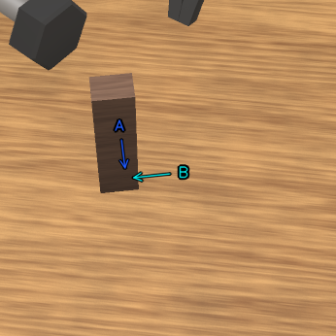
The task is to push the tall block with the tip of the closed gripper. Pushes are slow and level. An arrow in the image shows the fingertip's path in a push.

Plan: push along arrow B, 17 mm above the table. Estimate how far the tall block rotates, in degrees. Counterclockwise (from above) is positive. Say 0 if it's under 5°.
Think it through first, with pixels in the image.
The push goes from [170, 173] to [133, 177].
In the image, it goes mostly left.
The center of mass is at [115, 136]. Projected to the push's height, it's at [117, 168].
The push's line passes below the center of mass.
Pushing left, below the center of mass, turns it clockwise.
Answer: -12
